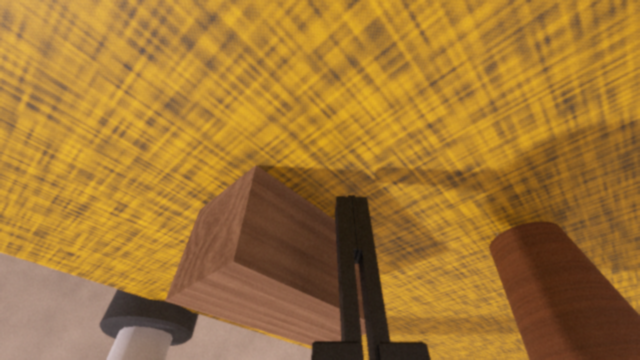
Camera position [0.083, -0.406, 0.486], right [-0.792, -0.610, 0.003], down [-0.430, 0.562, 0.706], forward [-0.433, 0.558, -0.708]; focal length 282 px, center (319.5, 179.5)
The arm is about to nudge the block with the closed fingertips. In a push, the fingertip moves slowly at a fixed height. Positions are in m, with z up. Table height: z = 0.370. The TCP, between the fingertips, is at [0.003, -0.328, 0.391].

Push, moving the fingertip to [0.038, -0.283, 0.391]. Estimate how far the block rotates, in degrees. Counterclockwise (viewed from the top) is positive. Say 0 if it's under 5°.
22
